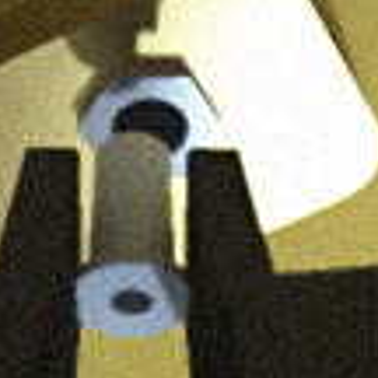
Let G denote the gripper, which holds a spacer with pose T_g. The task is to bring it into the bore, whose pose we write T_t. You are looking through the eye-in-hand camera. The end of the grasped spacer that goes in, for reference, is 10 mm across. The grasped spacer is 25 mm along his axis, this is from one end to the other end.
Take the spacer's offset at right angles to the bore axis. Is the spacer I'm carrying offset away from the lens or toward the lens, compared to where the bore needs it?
It's offset toward the lens.
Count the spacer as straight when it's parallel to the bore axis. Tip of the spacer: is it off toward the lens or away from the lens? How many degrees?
Toward the lens, 3°
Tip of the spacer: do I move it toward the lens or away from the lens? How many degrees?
Away from the lens, 3°
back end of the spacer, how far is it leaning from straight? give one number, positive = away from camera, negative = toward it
+3°
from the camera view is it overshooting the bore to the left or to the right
to the left
